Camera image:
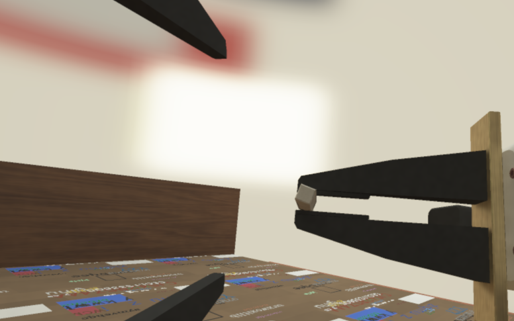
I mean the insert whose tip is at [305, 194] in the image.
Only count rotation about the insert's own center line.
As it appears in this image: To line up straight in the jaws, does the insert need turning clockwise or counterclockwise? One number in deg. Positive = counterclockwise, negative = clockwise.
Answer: 18
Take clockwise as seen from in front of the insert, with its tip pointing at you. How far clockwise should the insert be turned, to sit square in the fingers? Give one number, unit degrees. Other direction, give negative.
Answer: -18
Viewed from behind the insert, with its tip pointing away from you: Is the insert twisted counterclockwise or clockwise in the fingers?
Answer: Counterclockwise
